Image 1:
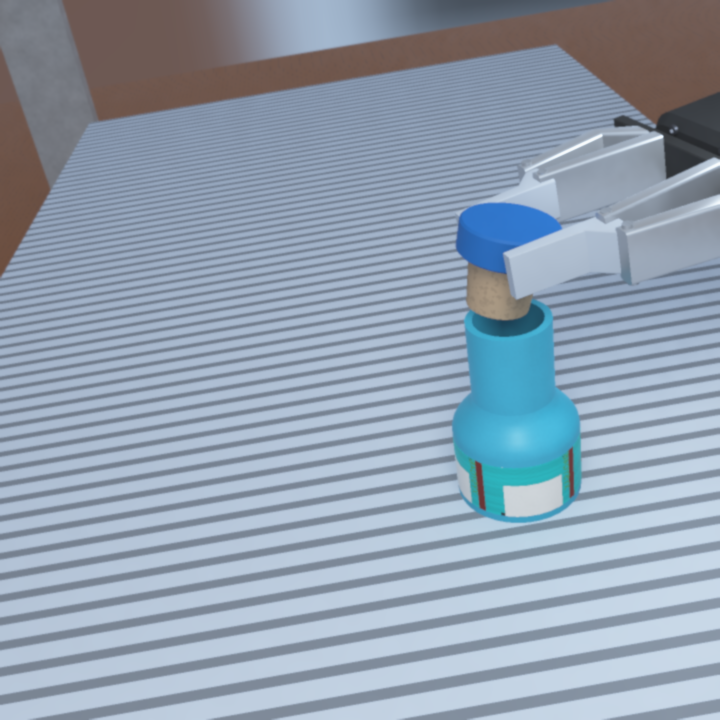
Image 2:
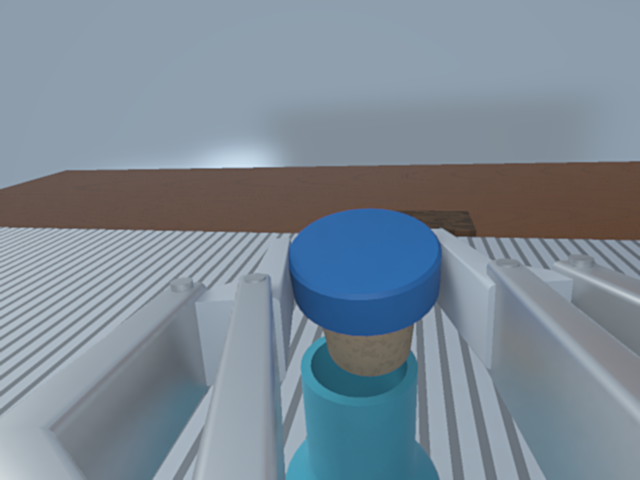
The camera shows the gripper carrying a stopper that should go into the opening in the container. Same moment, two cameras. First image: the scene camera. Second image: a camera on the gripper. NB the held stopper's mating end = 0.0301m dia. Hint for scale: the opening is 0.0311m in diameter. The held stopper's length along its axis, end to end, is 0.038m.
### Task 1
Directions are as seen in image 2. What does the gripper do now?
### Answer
Tilt the stopper's top 2° right and 12° to the far side, pivoting on its lower end. Move the stopper 4 mm left and 3 mm to the near side. Then guide it straight in.
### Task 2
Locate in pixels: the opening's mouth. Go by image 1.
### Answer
(508, 317)
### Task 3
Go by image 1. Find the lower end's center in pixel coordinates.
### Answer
(497, 304)
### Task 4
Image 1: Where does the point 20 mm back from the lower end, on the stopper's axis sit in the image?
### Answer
(504, 262)
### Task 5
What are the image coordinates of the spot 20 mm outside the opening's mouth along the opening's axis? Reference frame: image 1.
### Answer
(505, 276)
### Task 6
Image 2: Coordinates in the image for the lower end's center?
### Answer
(368, 341)
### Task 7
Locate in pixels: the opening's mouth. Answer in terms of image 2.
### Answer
(358, 362)
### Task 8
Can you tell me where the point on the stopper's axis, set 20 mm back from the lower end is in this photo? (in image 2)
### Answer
(365, 295)
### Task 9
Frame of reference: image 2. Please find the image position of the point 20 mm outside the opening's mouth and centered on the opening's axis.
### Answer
(356, 308)
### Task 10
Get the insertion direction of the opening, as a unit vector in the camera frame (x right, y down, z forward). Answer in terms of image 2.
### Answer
[0.06, 0.93, 0.36]
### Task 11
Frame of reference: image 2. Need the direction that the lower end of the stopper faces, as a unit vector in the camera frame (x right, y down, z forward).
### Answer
[0.12, 0.84, 0.54]
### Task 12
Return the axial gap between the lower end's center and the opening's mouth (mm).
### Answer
6
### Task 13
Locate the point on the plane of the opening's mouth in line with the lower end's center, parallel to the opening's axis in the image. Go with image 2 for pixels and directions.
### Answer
(369, 356)
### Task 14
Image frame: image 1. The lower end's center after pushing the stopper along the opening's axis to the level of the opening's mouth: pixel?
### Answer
(498, 315)
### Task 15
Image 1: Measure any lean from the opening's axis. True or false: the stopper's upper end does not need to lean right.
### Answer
true
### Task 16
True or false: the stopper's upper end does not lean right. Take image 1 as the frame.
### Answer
false
